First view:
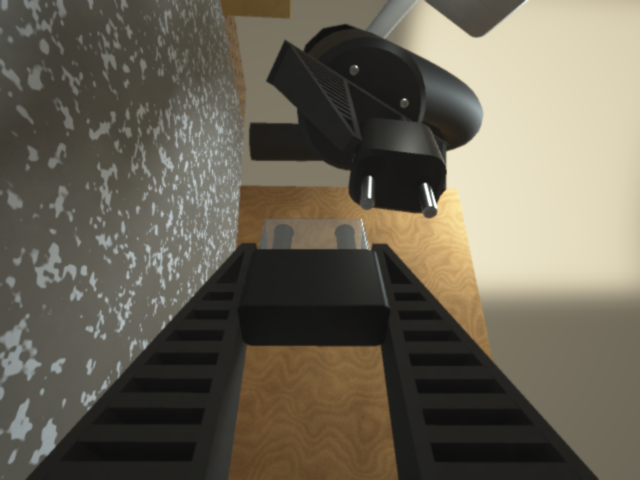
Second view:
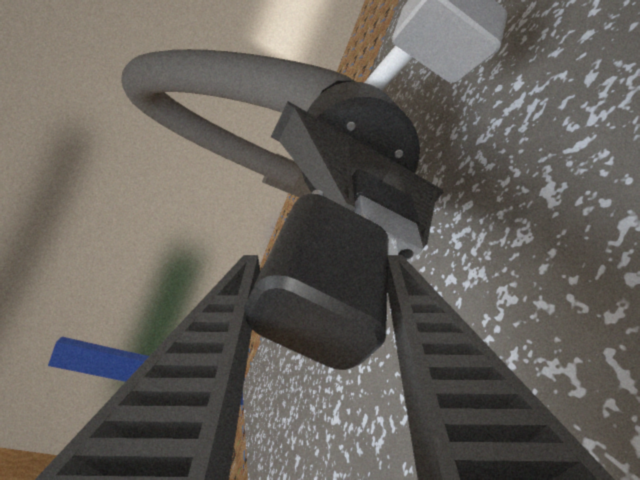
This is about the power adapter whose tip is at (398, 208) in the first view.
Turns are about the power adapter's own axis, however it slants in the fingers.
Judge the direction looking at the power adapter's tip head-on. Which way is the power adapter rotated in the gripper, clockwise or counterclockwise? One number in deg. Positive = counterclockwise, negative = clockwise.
27
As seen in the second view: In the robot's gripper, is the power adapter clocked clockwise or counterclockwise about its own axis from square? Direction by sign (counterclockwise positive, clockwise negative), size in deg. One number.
-27
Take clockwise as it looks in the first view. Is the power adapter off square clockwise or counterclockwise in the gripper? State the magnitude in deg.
27° counterclockwise
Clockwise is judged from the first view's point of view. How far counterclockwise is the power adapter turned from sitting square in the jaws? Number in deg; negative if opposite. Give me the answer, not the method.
27
